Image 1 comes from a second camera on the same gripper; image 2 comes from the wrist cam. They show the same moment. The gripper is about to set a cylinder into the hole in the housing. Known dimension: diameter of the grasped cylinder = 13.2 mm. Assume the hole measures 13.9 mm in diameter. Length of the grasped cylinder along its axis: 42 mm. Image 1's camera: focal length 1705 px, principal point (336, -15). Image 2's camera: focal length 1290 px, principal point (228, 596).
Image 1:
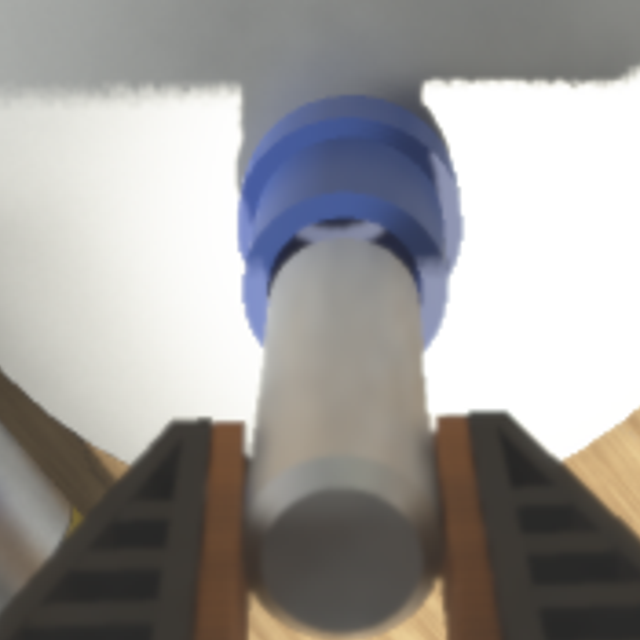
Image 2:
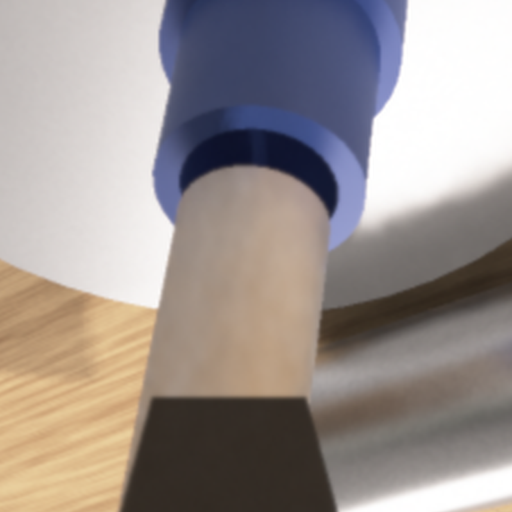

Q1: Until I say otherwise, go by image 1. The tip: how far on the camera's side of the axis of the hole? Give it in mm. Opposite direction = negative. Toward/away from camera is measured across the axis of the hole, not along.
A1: 0

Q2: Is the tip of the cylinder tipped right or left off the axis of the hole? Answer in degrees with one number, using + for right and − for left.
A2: -1

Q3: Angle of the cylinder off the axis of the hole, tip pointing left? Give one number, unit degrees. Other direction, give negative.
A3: 1

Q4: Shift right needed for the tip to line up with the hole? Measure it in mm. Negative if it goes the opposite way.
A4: 0

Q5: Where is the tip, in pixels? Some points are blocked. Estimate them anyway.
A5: (344, 303)

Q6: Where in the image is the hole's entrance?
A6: (344, 291)

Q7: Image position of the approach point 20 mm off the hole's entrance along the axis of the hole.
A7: (337, 390)

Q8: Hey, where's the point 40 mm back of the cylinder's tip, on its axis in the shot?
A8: (341, 543)

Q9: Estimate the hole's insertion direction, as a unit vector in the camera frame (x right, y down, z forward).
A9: [0.03, -0.21, 0.98]

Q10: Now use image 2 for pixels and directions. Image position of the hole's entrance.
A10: (258, 191)

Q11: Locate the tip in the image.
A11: (255, 213)

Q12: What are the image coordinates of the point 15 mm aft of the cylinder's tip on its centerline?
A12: (233, 351)

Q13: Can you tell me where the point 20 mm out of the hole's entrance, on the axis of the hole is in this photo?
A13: (229, 378)

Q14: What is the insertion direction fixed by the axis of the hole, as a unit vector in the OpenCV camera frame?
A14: [0.13, -0.89, 0.45]

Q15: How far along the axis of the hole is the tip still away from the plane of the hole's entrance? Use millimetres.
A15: 3 mm

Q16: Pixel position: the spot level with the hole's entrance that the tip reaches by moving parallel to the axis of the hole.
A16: (258, 191)

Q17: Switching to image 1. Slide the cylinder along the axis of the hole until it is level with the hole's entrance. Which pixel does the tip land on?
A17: (344, 292)
